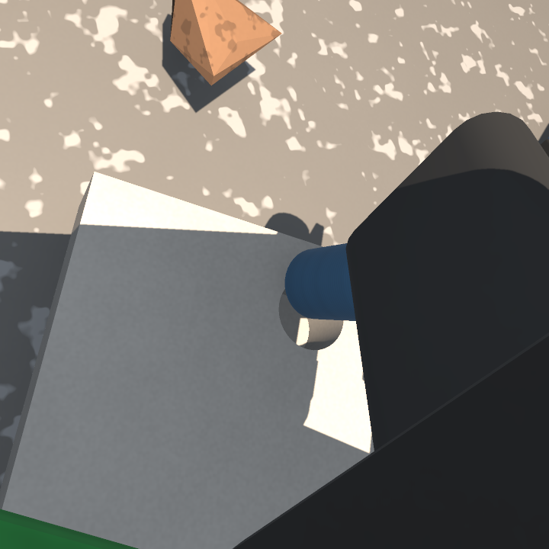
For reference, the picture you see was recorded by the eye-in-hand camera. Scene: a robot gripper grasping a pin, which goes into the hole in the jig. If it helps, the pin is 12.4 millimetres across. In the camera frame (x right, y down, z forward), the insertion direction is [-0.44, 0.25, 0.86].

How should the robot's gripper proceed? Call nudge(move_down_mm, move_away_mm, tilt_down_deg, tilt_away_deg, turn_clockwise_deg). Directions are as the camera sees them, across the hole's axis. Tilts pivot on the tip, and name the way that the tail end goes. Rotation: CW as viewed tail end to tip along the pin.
nudge(4.4, -2.3, -11, 5, 0)
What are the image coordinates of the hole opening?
(312, 313)
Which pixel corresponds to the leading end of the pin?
(316, 283)
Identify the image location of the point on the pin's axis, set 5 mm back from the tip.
(331, 282)
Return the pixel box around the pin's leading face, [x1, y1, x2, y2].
[285, 248, 345, 318]
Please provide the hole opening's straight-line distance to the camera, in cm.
10.5 cm
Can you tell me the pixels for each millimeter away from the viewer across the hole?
4.8
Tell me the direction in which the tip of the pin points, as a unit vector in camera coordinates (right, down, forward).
[-0.44, 0.04, 0.90]
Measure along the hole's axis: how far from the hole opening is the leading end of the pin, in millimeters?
1 mm
